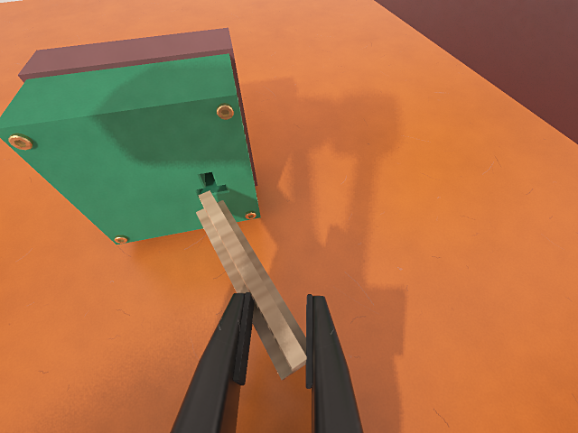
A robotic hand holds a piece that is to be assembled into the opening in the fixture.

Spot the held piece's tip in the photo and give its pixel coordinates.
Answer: (208, 202)

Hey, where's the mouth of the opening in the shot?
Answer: (209, 184)

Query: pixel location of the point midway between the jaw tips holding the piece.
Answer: (279, 298)

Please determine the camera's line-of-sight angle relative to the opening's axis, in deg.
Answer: 46°

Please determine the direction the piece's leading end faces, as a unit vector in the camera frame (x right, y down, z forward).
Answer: [-0.52, -0.69, 0.50]

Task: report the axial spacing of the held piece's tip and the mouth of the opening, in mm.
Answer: 10 mm

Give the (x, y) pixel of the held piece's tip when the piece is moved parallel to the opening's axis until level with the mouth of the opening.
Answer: (207, 187)

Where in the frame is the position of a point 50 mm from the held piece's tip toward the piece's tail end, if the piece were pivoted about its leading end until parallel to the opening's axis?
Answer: (212, 307)

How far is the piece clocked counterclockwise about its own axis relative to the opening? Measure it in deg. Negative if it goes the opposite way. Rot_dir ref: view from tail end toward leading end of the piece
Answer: -1

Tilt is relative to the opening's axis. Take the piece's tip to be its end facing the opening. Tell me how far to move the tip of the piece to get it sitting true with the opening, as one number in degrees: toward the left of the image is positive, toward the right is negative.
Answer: -19°

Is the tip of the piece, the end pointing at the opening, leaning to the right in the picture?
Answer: No

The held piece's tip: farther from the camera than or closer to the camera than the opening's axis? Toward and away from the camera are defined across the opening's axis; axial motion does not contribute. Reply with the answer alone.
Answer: farther

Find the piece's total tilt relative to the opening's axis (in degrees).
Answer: 19°
